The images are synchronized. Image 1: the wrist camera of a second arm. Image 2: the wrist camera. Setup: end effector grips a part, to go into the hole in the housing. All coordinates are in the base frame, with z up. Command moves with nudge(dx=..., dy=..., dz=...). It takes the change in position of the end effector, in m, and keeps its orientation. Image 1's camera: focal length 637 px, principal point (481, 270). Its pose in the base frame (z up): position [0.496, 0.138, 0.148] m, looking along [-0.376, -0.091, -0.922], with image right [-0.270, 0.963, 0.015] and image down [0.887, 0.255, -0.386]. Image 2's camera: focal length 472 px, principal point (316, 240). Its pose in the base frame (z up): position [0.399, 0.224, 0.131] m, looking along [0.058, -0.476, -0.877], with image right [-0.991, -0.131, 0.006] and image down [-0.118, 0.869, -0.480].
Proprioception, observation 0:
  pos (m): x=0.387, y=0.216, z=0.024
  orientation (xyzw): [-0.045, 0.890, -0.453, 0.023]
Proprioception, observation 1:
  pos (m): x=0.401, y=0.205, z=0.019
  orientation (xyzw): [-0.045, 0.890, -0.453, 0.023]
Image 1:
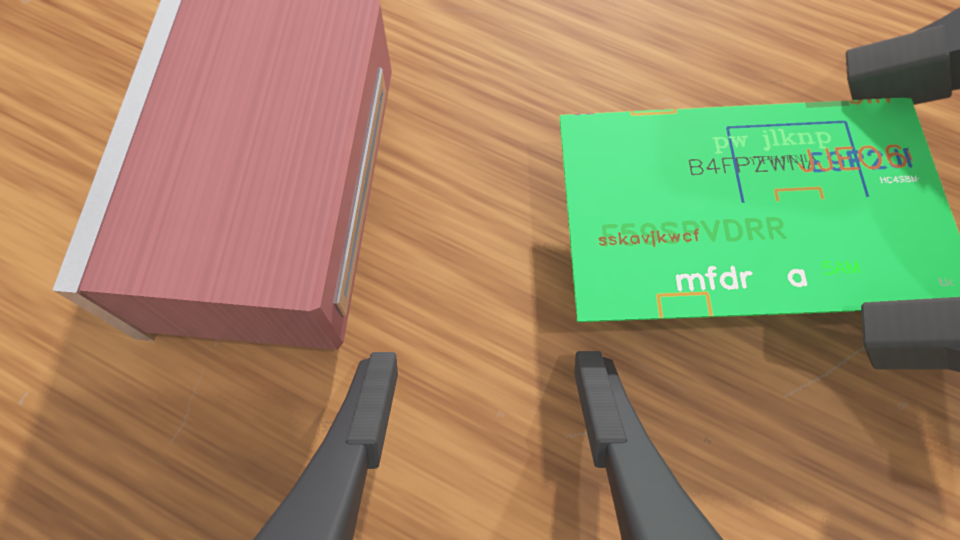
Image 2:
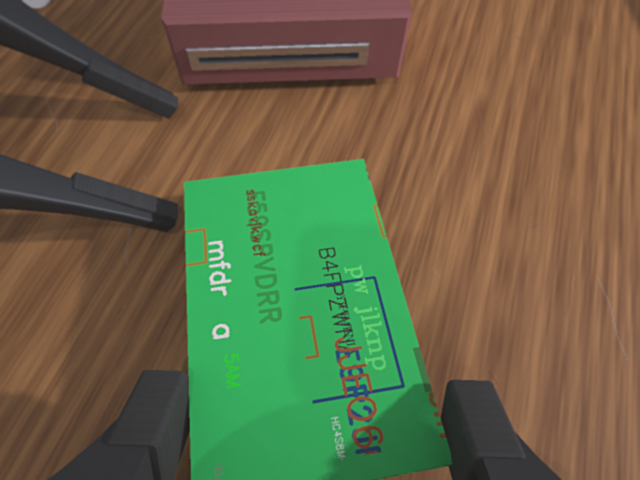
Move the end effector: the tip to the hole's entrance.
nudge(dx=0.007, dy=-0.047, dz=0.001)
